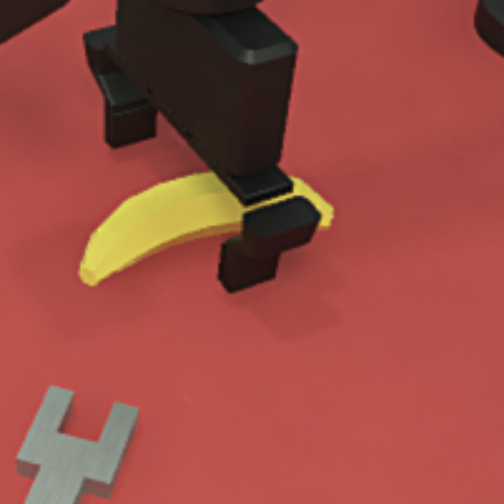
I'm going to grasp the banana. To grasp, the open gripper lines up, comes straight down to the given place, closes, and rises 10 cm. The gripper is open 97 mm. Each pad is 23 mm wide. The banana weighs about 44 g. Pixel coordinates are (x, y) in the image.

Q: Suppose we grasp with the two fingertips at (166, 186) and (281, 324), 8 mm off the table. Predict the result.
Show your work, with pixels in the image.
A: Way in: clear.
The fingers overlap it by 16 mm from their tips.
Width at the pads: 28 mm
Once gripped, the pads press on it head-on.
Weight: about 44 g
Center of mass: (200, 214), 4 mm horizontally from the middle of where it's gripped
The pads can hold that.
Answer: It's held firmly, and lifts cleanly.
